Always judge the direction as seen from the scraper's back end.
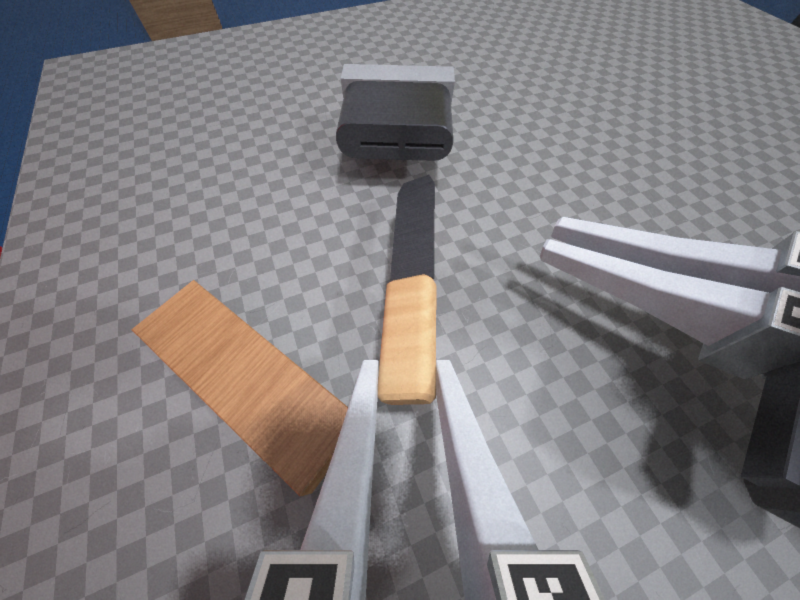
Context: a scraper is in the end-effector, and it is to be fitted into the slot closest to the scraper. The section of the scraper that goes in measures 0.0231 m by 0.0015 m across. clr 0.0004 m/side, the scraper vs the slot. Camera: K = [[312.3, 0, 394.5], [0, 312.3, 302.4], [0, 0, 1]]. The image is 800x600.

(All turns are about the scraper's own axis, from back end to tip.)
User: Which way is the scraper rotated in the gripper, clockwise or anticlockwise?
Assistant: anticlockwise
